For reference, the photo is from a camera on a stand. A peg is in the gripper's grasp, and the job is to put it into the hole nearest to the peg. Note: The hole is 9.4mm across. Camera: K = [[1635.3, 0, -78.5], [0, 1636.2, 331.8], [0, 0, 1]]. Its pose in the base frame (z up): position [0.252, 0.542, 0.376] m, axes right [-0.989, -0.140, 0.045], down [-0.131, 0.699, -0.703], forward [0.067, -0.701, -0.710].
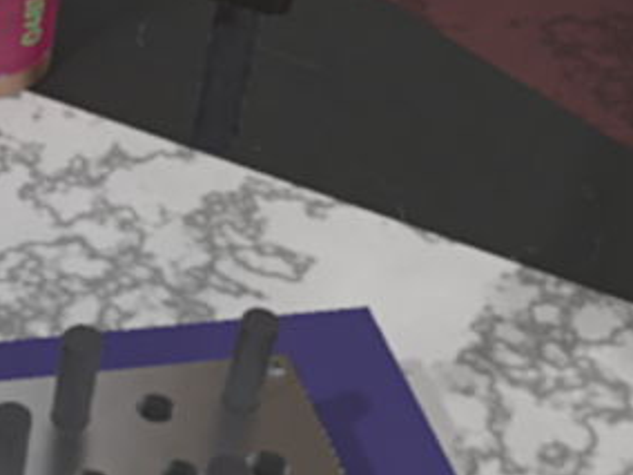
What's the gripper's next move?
Shift the peg 4 mm further from the camera. Then guide it straight in.

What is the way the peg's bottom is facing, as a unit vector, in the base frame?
[-0.01, -0.03, -1.00]

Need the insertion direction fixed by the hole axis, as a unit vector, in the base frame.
[0.00, 0.00, -1.00]

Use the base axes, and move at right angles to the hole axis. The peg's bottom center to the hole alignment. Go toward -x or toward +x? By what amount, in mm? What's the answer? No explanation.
-x, 1 mm
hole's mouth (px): [155, 407]
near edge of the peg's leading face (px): [209, 152]
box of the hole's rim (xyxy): [135, 393, 175, 422]
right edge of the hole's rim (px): [175, 412]
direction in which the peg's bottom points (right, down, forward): [-0.03, 0.68, 0.73]
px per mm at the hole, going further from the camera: 3.1
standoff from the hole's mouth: 84 mm
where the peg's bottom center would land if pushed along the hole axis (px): [151, 419]
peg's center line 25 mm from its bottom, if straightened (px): [235, 33]
